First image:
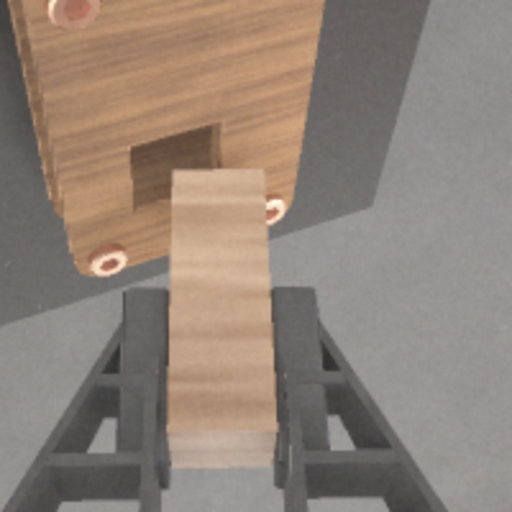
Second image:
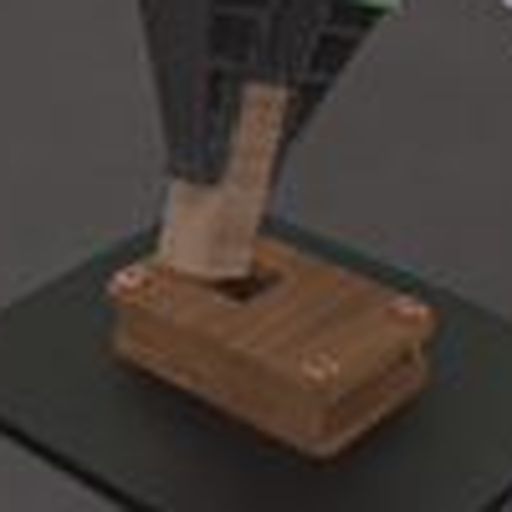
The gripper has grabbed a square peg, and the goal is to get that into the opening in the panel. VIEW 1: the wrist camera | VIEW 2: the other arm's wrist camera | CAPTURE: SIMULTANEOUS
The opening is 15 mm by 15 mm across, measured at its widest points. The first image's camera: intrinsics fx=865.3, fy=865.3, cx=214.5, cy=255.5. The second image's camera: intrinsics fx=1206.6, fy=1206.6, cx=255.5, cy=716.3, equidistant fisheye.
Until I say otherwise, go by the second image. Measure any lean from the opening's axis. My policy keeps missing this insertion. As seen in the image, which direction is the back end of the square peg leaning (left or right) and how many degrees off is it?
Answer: Right, 13 degrees
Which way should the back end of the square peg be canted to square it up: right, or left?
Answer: It should be canted left.
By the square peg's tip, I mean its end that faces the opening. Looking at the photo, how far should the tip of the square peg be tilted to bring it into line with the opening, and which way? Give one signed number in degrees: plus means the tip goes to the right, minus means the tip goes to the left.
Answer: 13°
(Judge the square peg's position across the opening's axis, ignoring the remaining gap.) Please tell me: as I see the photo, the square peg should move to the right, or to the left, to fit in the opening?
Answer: To the right
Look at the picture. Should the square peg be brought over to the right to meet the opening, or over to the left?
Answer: right
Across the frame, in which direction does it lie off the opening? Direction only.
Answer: left
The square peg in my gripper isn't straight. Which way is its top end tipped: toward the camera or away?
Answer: Away from the camera.
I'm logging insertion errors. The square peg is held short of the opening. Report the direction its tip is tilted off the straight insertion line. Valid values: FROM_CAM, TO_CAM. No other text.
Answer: TO_CAM
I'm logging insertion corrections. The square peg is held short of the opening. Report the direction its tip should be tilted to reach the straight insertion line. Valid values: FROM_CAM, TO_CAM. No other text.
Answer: FROM_CAM
